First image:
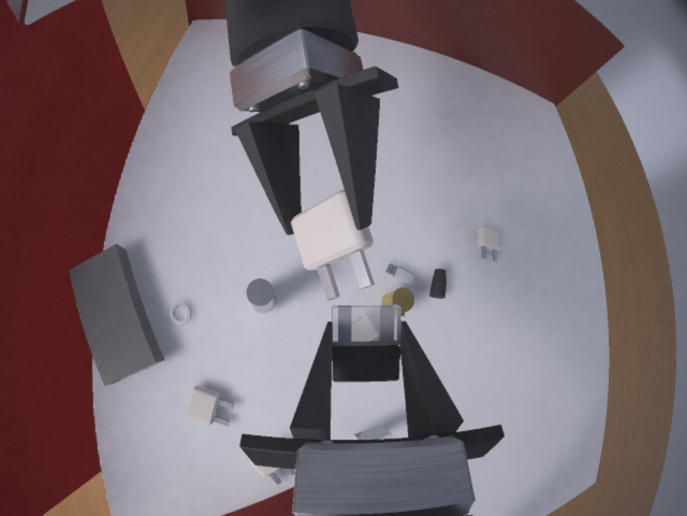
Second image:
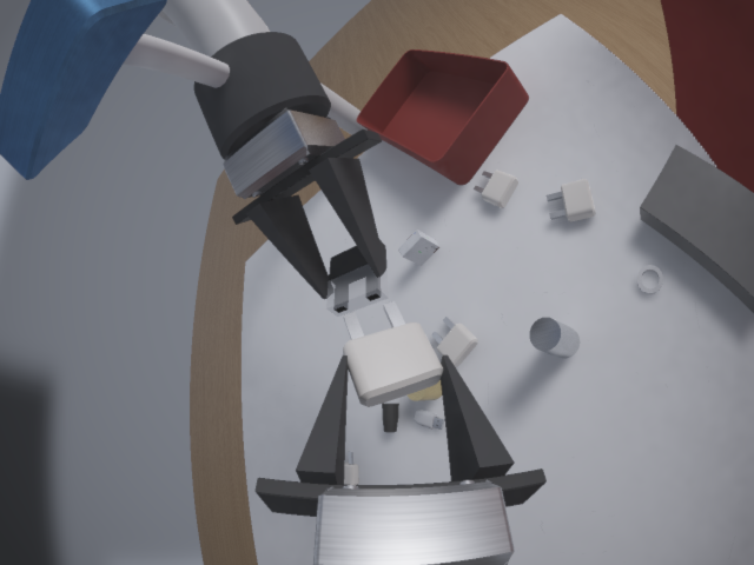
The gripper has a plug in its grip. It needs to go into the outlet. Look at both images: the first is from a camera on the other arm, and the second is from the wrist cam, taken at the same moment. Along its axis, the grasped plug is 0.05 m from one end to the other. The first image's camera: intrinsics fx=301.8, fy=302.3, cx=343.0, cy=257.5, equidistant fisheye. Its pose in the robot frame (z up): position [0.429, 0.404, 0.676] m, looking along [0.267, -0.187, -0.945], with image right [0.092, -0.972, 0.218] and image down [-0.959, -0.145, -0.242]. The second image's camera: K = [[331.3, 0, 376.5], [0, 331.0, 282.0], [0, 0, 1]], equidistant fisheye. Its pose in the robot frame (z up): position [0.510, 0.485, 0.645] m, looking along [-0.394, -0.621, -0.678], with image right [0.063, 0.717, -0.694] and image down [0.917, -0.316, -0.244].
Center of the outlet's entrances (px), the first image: (366, 306)
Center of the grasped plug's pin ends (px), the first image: (350, 293)
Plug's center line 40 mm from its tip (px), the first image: (327, 221)
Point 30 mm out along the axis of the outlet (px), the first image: (366, 248)
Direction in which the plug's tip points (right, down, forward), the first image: [0.31, 0.94, -0.15]
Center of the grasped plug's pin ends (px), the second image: (368, 309)
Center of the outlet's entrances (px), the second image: (356, 303)
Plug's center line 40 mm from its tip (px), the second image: (396, 373)
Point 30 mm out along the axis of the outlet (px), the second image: (356, 353)
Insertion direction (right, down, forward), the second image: [-0.02, -0.80, 0.60]
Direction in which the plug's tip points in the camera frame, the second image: [-0.33, -0.70, 0.63]
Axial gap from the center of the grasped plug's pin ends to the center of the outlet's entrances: 6.8 mm
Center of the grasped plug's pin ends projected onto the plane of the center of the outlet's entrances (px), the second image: (368, 298)
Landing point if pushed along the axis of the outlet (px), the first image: (350, 306)
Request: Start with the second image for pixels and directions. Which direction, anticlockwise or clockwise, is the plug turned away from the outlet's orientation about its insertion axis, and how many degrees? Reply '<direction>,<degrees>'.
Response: clockwise,34
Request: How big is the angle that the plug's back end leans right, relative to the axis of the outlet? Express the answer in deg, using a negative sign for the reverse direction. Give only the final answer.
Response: 18
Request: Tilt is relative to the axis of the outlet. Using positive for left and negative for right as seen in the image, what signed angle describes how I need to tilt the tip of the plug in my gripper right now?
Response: -18°
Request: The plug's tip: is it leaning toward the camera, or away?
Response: away
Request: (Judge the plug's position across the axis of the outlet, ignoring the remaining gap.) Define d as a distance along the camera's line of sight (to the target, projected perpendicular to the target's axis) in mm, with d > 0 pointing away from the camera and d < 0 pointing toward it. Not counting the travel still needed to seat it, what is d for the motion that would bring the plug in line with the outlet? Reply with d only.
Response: 4.9
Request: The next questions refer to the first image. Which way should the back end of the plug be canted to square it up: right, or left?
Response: It should be canted right.
